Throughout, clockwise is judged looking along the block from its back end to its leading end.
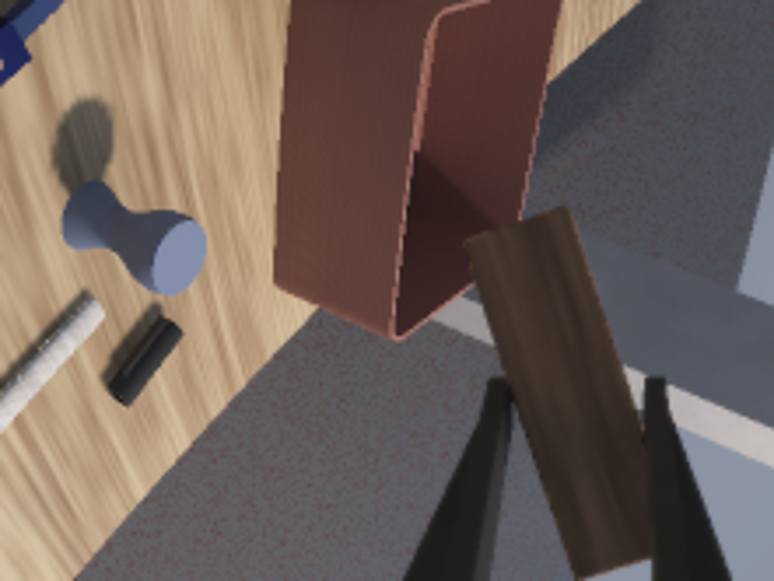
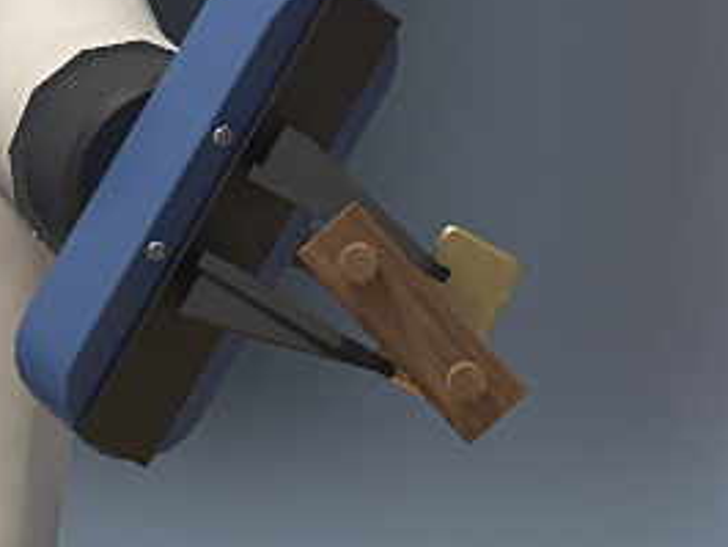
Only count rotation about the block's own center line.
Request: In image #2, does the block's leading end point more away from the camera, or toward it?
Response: toward
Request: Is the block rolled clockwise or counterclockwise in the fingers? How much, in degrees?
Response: 18 deg counterclockwise
